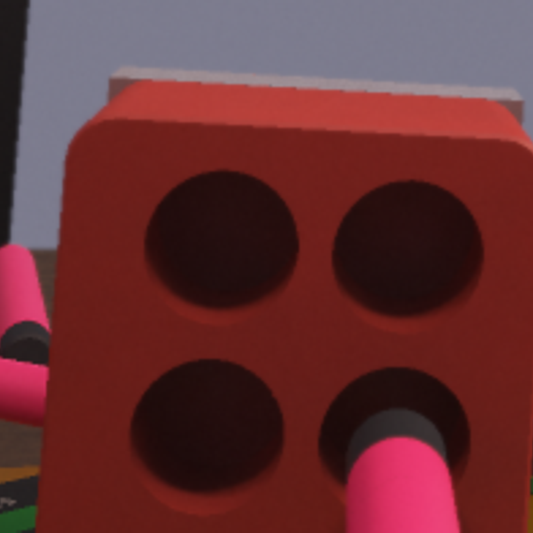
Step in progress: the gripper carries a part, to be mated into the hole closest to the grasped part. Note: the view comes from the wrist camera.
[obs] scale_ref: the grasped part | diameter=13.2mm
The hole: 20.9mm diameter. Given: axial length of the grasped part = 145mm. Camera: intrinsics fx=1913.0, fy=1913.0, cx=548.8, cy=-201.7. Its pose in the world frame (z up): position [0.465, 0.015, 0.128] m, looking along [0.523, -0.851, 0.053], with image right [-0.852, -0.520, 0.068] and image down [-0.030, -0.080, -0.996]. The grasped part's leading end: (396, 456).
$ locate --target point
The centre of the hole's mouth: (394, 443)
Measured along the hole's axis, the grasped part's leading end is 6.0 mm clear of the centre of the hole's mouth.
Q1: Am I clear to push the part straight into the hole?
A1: Yes. It's lined up and straight, so slide it straight in.
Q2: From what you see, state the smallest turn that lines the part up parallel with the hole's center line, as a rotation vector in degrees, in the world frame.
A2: [0, 0, 0]
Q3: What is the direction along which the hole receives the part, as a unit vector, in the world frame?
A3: [0.61, -0.79, 0.00]
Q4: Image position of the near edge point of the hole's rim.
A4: (388, 367)
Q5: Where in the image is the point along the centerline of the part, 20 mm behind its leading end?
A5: (400, 504)
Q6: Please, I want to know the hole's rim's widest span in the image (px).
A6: 156 px
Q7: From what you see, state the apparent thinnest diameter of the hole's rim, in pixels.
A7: 150 px
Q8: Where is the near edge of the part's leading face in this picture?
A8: (392, 414)
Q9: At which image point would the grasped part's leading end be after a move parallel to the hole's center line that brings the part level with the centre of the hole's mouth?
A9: (394, 443)
